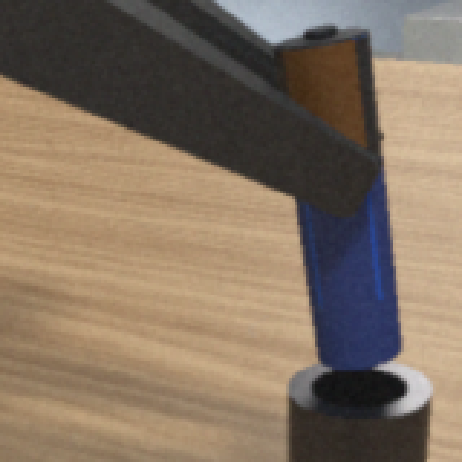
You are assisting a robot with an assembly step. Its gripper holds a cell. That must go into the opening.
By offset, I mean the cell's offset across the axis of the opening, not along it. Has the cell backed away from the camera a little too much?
Yes
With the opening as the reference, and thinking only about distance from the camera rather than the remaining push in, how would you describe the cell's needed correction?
Closer to the camera
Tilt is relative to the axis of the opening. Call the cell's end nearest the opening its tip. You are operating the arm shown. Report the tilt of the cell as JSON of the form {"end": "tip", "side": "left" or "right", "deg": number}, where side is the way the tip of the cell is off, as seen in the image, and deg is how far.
{"end": "tip", "side": "right", "deg": 8}
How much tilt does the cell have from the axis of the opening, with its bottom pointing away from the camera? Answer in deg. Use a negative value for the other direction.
-1
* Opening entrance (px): (359, 387)
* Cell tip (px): (360, 354)
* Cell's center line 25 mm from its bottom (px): (341, 206)
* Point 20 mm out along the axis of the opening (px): (363, 269)
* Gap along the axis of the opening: 3.5 mm
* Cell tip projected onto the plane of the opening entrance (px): (359, 374)
